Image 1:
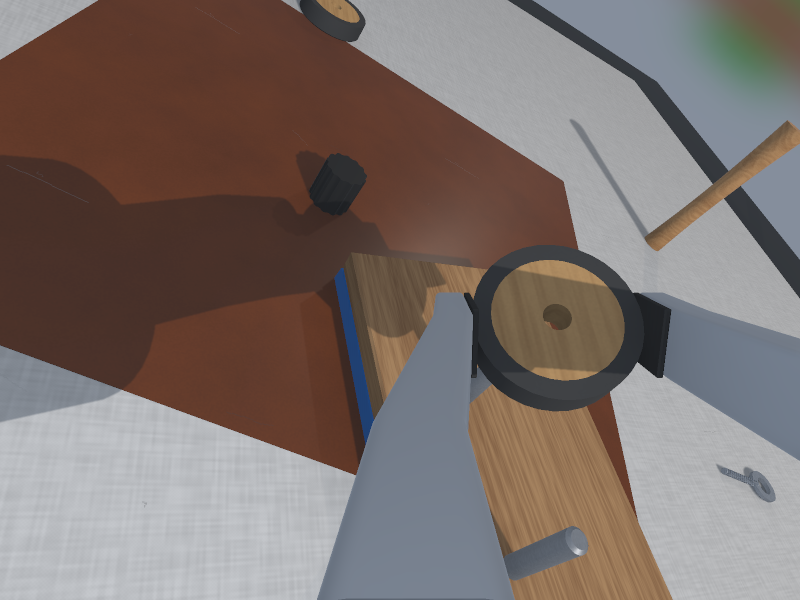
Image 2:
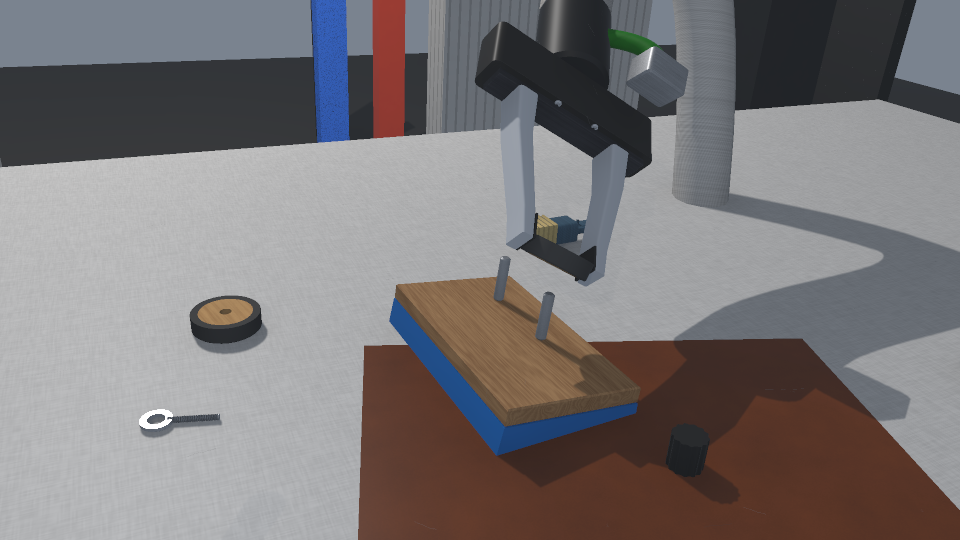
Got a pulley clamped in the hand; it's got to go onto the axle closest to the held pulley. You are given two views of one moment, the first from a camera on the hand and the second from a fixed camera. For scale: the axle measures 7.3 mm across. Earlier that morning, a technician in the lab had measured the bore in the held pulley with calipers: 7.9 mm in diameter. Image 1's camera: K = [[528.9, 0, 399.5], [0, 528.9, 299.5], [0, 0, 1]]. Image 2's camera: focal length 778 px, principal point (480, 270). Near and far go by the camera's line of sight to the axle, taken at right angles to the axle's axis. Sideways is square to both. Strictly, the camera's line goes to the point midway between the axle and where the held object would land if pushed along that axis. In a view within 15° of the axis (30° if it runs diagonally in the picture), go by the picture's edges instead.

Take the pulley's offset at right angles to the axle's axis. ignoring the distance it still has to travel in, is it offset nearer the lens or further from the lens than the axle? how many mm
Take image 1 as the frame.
nearer the lens, 2.4 mm
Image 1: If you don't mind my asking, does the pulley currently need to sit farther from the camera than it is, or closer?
farther
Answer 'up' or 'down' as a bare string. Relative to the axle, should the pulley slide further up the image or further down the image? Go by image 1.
up
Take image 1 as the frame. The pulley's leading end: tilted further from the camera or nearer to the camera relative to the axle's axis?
further
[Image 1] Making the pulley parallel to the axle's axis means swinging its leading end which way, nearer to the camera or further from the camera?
nearer
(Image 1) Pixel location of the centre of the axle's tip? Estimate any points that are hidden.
(508, 353)
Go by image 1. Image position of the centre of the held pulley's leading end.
(546, 333)
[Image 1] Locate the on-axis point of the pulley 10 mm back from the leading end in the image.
(555, 319)
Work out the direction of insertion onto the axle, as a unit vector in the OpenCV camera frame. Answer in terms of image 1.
[-0.41, 0.59, 0.70]
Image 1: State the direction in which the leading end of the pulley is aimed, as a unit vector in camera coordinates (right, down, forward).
[0.00, 0.45, 0.89]
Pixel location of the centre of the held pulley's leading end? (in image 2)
(552, 264)
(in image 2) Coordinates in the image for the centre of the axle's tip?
(549, 293)
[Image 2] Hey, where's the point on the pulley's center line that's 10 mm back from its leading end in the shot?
(559, 250)
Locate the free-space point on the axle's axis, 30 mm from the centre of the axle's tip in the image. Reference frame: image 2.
(558, 249)
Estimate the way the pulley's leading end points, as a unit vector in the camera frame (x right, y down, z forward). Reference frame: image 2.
[-0.46, 0.89, 0.03]
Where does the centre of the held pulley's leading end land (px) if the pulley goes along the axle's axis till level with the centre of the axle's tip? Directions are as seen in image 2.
(546, 290)
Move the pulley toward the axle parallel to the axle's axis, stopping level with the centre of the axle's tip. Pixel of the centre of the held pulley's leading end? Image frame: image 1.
(512, 364)
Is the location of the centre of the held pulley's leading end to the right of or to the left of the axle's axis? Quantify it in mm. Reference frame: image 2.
left, 2.2 mm
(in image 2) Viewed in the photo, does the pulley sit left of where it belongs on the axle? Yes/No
Yes
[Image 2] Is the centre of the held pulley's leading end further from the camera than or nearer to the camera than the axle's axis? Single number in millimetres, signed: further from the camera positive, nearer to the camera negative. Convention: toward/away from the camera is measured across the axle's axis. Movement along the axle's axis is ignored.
3.4
